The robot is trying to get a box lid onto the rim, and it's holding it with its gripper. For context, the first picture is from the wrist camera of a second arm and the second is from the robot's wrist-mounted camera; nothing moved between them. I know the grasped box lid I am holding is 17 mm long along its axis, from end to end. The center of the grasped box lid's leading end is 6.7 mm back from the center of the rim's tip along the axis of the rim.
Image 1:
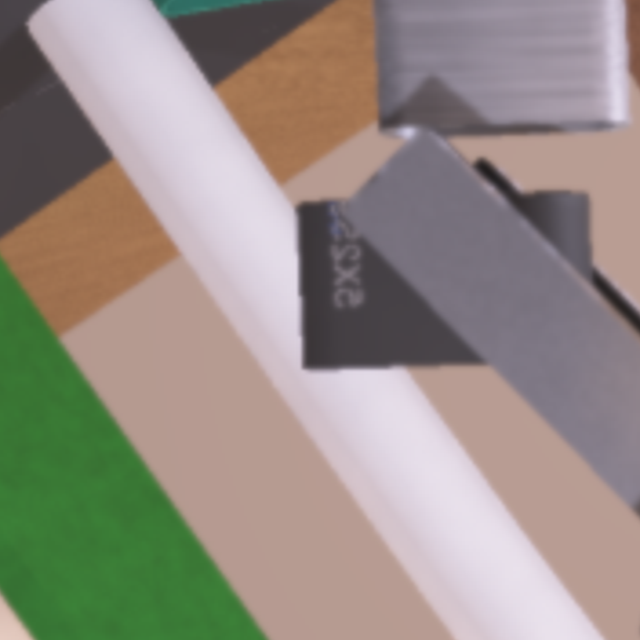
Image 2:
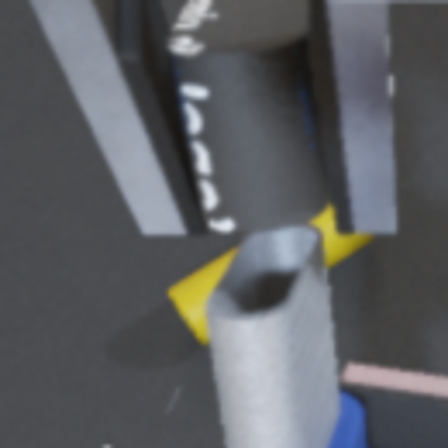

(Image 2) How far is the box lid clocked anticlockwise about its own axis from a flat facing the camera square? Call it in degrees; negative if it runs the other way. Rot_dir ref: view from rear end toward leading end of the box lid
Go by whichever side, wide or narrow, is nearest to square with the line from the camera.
-7
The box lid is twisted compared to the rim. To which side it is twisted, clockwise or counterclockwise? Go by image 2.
Counterclockwise
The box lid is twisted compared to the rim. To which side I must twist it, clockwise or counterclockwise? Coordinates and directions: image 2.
Clockwise
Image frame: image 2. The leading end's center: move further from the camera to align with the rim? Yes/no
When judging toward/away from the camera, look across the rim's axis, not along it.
no
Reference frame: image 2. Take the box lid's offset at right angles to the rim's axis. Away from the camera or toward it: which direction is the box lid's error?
Away from the camera.
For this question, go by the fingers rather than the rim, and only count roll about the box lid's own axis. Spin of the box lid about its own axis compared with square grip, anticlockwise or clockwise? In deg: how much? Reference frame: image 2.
0 degrees
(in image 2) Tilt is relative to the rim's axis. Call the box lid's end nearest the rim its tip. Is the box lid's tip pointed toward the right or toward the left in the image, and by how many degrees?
Toward the right, 3°
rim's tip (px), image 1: (506, 129)
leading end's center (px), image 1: (444, 198)
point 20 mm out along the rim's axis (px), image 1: (515, 325)
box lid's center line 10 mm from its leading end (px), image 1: (448, 297)
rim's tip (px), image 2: (267, 266)
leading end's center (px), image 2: (273, 181)
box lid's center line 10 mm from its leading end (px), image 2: (256, 83)
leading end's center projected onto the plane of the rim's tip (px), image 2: (280, 242)
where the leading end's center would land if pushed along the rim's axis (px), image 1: (441, 132)
